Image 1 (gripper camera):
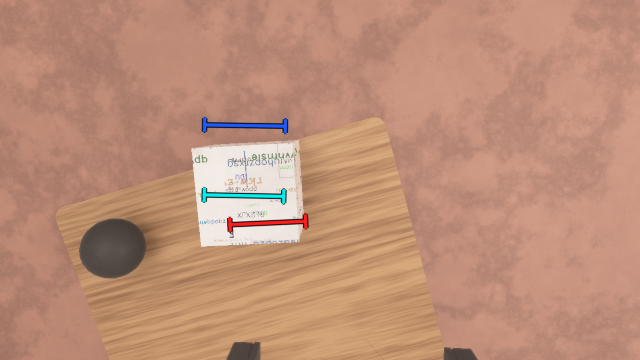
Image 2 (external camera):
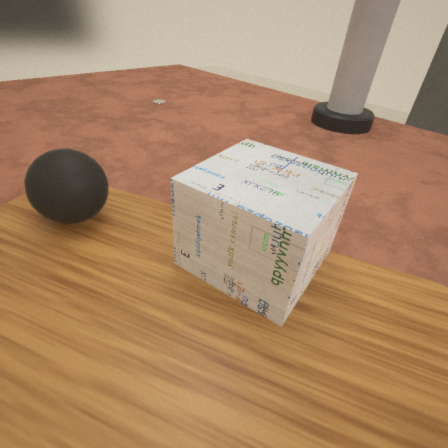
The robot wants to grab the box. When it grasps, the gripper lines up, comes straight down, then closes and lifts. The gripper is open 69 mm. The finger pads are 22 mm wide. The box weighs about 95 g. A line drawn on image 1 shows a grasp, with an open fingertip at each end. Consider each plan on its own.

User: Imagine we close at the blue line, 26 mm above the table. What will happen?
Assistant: The fingers miss it, and close on air.

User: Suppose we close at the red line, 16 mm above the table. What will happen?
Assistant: A finger hits the box on the way in.
